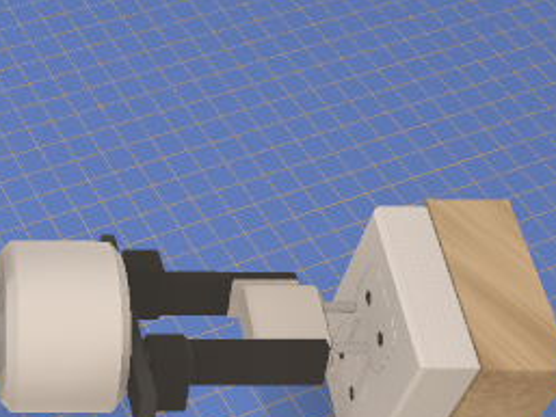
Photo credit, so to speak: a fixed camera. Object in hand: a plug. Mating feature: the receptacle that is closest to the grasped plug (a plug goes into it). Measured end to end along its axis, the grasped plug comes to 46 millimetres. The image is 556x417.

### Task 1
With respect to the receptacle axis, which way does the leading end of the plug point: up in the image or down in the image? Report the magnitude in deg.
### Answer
0 degrees
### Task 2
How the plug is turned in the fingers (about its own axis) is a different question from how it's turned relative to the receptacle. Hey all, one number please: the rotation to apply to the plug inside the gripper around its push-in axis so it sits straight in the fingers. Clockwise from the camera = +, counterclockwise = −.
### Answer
-20°
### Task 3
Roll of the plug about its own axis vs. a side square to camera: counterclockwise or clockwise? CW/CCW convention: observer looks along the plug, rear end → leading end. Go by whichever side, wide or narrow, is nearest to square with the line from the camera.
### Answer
counterclockwise
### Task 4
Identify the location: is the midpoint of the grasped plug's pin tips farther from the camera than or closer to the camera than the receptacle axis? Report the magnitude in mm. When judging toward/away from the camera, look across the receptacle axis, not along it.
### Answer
Can't tell exactly from this view: probably between 4.0 mm farther and 14.0 mm farther. I'd look again from closer, or from another side.
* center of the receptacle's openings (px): (374,318)
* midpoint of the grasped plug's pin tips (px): (361,327)
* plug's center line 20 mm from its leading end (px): (311,327)
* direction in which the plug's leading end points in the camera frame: [1.00, 0.01, 0.05]
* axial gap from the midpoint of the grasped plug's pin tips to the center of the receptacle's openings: 3.0 mm
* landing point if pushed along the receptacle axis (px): (368,327)
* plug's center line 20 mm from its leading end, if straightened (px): (311,327)
